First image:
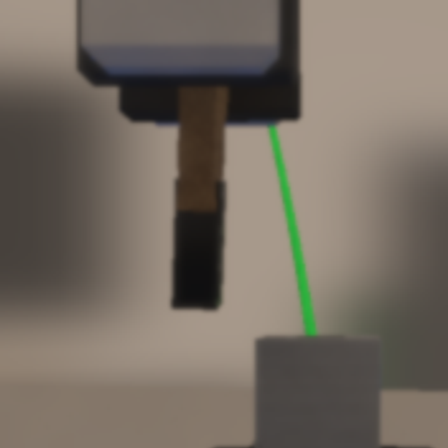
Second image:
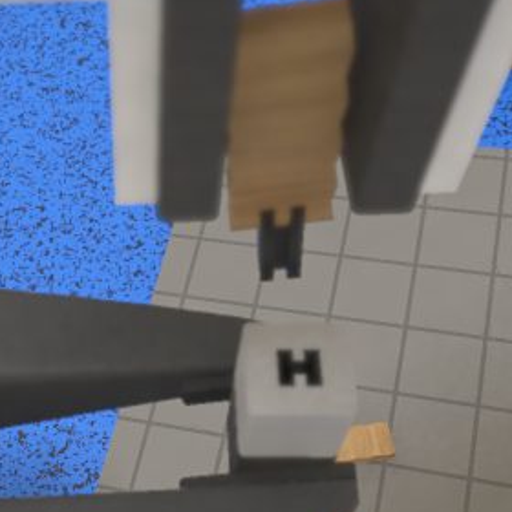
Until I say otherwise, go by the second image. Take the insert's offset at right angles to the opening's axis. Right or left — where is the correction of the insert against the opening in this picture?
Right
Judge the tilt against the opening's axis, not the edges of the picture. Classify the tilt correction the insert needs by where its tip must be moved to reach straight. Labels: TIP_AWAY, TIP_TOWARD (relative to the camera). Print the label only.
TIP_TOWARD
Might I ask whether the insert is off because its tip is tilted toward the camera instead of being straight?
No
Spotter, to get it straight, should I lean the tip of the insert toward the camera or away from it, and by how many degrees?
Toward the camera, 4°
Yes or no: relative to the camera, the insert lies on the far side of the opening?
Yes
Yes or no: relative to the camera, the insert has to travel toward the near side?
Yes
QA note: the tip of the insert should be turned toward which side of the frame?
Left
